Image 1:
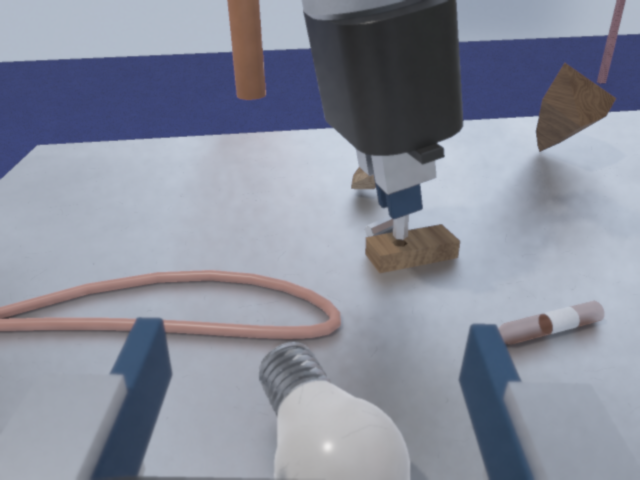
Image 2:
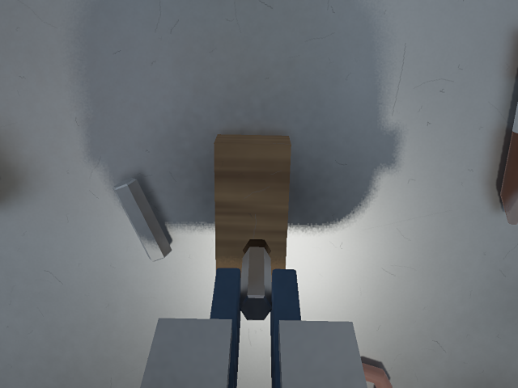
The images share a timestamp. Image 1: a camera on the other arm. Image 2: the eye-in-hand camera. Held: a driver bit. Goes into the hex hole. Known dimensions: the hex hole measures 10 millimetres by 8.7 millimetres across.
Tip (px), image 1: [400, 236]

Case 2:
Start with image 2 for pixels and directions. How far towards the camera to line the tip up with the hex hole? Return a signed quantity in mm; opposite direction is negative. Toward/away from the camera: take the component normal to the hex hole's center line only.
0

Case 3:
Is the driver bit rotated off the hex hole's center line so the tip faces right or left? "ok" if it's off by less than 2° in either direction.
ok
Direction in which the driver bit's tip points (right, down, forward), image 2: [0.00, -0.34, 0.94]
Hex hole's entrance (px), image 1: [400, 243]
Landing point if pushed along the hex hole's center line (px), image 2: [256, 250]
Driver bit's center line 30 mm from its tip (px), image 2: [255, 308]
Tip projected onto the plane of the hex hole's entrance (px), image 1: [399, 243]
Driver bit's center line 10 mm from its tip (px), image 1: [401, 222]
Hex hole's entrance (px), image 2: [256, 250]
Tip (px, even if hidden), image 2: [256, 257]
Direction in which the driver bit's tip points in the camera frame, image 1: [0.02, 0.87, 0.49]
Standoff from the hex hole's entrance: 5 mm
